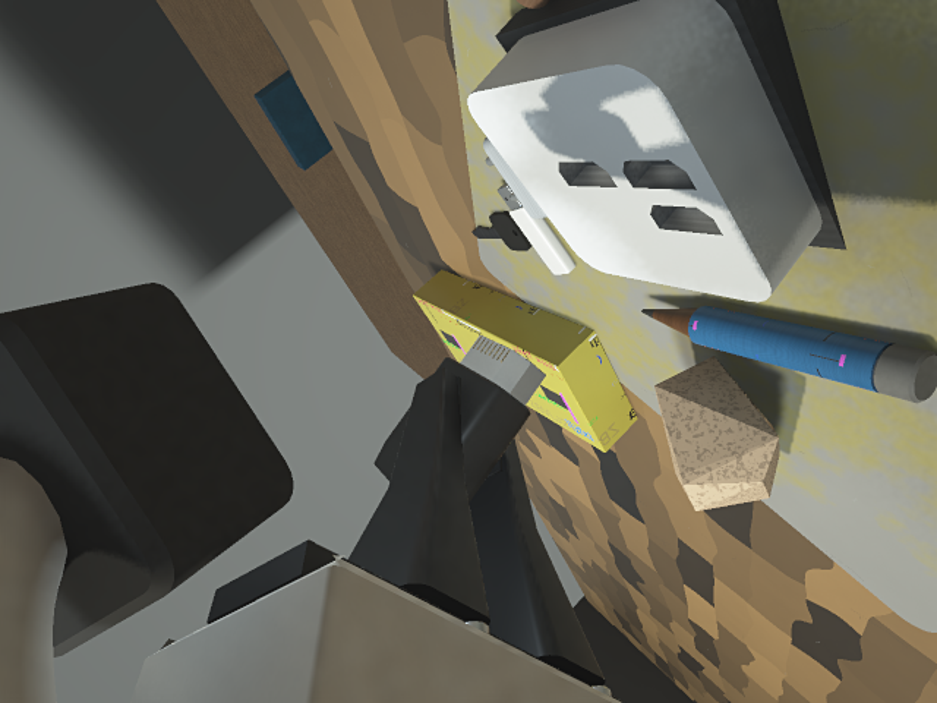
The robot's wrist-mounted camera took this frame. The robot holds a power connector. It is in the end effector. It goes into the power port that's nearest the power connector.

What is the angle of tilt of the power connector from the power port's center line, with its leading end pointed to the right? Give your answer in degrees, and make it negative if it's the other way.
-4

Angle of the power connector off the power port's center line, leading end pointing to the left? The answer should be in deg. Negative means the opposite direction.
4

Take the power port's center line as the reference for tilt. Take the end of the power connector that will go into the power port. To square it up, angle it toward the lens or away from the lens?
Away from the lens

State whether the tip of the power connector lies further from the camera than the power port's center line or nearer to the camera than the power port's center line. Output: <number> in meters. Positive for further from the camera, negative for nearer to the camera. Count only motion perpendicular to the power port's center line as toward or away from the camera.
0.0001
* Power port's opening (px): (654, 174)
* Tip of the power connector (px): (508, 352)
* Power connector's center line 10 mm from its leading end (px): (485, 385)
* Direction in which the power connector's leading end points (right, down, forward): [0.58, -0.81, 0.09]
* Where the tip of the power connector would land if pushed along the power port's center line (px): (654, 174)
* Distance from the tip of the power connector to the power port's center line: 0.0002 m
